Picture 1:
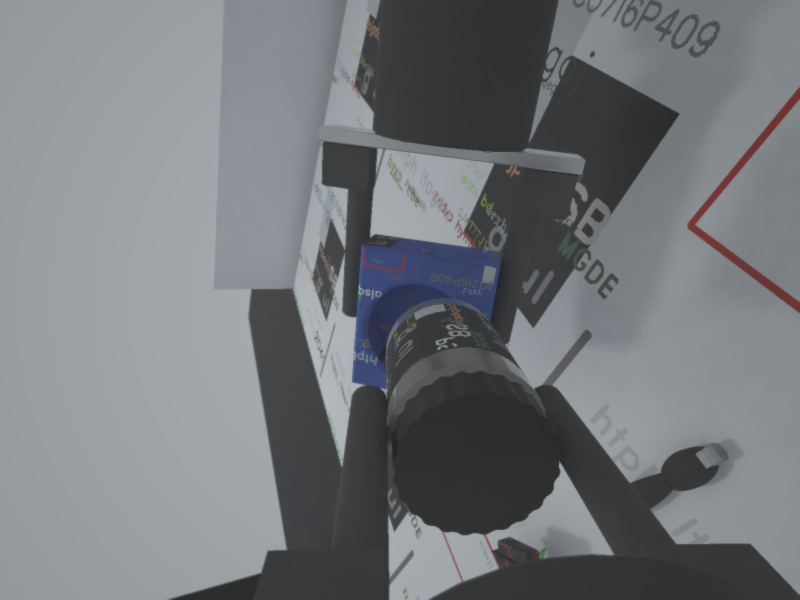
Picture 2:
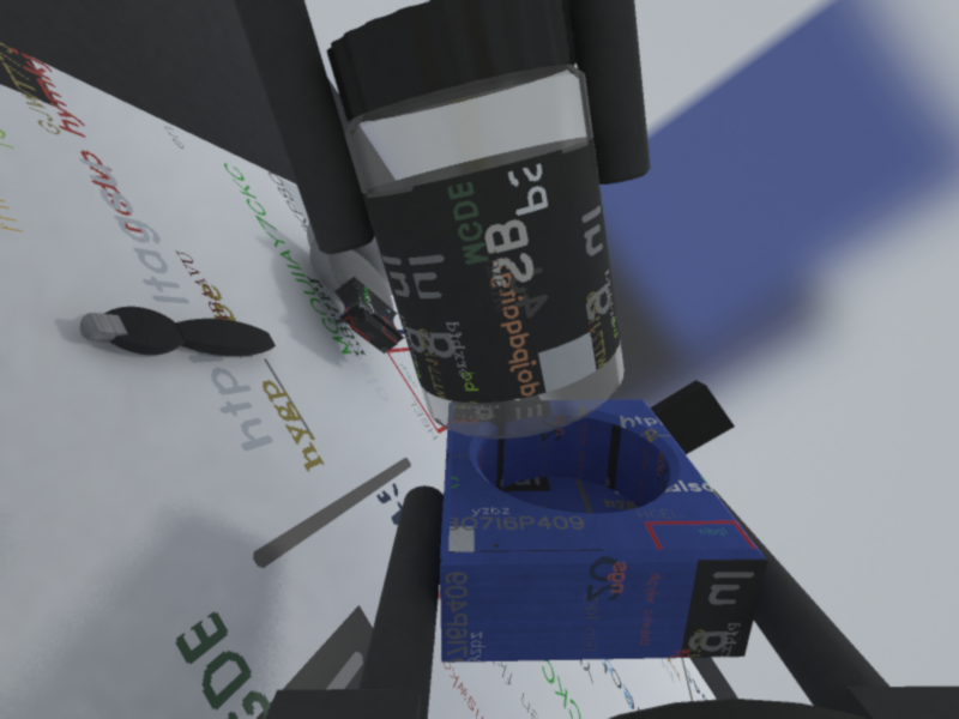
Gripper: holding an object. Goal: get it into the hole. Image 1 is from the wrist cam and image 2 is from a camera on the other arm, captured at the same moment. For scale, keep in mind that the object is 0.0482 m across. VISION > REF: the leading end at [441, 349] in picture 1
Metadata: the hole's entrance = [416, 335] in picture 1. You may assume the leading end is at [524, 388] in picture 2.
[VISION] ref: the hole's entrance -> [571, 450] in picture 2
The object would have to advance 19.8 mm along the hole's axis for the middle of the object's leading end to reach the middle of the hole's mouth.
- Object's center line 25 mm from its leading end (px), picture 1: [449, 375]
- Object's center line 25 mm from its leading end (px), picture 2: [503, 292]
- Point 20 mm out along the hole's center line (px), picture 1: [408, 352]
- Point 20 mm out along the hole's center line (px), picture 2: [577, 381]
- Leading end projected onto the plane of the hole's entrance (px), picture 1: [446, 332]
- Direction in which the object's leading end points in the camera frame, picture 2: [0.22, 0.90, 0.38]
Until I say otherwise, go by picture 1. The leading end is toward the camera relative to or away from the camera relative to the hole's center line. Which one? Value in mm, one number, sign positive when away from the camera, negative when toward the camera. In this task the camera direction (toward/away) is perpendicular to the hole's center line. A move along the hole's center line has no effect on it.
-6.8
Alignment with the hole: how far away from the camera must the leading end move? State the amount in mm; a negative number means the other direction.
6.8
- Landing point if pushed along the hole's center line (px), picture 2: [520, 458]
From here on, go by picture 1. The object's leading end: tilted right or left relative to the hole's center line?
Left
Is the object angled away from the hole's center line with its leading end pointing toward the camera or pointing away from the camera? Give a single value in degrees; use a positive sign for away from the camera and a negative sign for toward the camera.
5
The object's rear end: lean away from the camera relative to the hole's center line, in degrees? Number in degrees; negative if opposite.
-5
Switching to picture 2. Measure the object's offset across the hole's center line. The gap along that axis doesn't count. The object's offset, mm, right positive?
-13.0 mm
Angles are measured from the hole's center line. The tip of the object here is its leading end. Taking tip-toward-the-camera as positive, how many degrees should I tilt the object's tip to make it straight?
5 degrees
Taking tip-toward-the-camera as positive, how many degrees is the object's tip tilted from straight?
-5 degrees
